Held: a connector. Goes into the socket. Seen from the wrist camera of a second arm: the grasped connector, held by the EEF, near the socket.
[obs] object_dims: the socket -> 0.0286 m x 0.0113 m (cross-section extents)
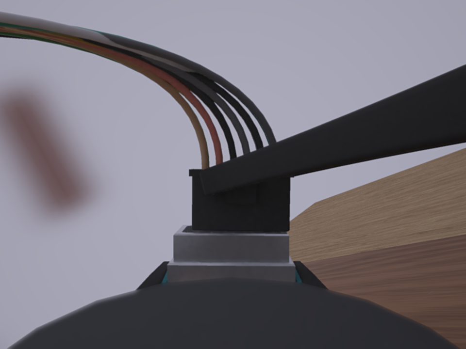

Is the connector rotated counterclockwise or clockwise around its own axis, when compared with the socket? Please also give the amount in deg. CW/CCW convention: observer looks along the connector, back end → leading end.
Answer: 1.4 degrees counterclockwise
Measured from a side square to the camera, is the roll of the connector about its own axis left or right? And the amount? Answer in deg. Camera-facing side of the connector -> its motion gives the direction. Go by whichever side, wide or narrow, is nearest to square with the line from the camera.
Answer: 1.1 degrees right
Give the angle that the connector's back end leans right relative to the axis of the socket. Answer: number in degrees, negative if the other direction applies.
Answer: 0.8
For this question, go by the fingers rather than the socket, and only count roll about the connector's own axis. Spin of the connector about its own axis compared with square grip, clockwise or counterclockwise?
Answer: Counterclockwise
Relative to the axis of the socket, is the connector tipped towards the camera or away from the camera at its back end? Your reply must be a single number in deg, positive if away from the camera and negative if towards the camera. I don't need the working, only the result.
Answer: 0.3
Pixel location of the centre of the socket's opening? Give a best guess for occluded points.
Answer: (231,229)
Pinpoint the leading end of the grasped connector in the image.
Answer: (240,227)
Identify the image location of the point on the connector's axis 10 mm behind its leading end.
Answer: (240,194)
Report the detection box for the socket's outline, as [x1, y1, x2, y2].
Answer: [181, 225, 281, 233]
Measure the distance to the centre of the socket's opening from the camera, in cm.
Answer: 11.2 cm
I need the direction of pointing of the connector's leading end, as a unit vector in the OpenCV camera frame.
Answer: [-0.01, 1.00, 0.04]
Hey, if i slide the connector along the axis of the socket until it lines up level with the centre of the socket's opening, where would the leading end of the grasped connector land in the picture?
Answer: (240,229)
